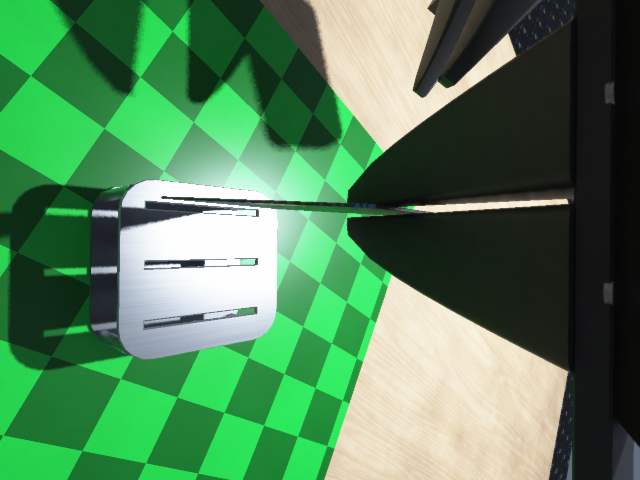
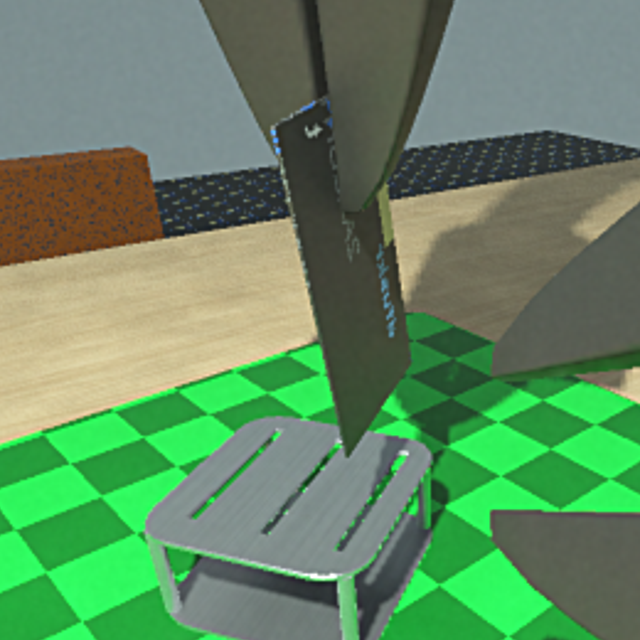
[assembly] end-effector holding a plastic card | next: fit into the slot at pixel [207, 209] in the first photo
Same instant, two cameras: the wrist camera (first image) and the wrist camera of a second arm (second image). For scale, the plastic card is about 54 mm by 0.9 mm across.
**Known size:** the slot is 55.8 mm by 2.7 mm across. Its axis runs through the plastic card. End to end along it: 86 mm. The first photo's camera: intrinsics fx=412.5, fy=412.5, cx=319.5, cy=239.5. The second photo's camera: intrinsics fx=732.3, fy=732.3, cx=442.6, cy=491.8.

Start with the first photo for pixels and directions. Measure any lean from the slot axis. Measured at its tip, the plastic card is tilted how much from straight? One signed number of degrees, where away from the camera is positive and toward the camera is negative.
-5°
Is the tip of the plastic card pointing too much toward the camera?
Yes
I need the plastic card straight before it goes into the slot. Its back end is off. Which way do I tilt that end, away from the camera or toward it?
Toward the camera.
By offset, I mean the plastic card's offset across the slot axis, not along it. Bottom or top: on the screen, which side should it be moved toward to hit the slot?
bottom
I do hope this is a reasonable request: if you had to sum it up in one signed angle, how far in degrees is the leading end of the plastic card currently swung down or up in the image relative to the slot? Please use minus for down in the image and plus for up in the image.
+6°
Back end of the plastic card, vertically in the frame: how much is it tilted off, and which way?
6°, down
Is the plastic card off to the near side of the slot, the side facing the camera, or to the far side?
near
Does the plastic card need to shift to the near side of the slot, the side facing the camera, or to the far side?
far
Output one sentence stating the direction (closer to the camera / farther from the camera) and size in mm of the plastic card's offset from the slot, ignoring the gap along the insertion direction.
The plastic card is 8.3 mm closer to the camera.
